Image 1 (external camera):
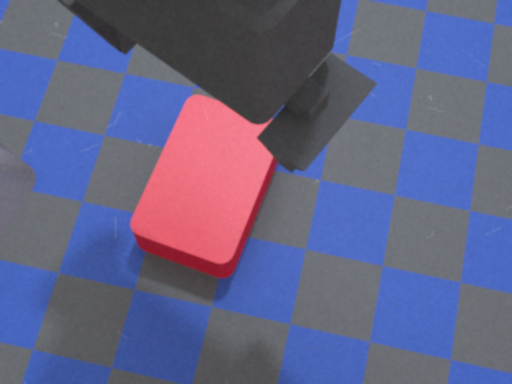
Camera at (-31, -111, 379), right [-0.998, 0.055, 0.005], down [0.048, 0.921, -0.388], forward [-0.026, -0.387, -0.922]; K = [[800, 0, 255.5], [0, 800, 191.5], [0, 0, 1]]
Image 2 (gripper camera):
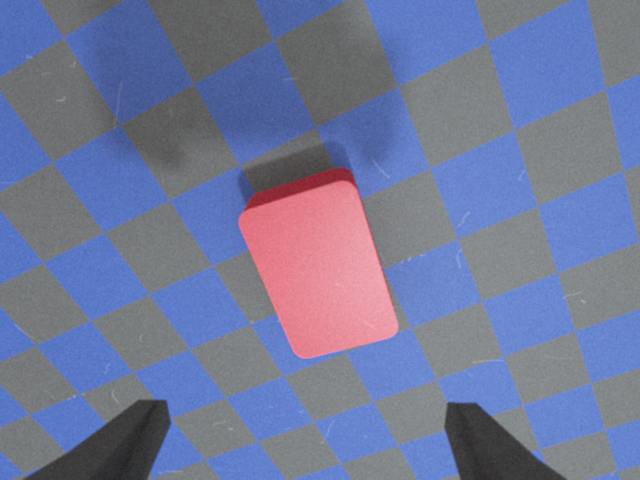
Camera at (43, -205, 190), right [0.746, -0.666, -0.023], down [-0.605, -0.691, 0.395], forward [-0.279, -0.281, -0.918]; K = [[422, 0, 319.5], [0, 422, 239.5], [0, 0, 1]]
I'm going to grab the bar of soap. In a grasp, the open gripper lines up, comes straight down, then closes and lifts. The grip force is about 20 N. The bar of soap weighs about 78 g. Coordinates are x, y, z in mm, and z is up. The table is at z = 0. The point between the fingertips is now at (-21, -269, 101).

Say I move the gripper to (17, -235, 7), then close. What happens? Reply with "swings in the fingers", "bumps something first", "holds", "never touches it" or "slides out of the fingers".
slides out of the fingers

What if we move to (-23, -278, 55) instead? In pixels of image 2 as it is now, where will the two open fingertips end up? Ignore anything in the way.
(225, 336) and (424, 337)
